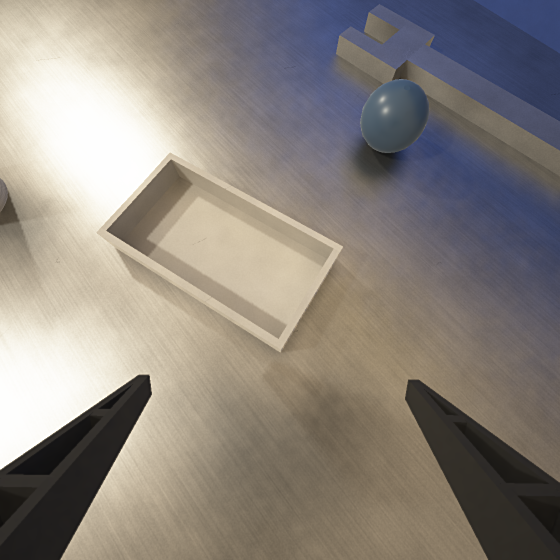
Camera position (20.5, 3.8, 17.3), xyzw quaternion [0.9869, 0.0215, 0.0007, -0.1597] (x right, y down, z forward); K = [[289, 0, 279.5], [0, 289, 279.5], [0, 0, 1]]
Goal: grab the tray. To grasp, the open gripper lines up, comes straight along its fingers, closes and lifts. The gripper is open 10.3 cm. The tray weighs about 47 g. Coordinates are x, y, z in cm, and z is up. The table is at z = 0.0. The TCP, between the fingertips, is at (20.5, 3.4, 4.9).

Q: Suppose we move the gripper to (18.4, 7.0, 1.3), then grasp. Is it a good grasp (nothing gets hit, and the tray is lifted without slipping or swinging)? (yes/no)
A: no

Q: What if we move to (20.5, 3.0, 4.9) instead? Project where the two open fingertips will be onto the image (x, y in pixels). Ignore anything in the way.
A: (149, 394) and (407, 399)
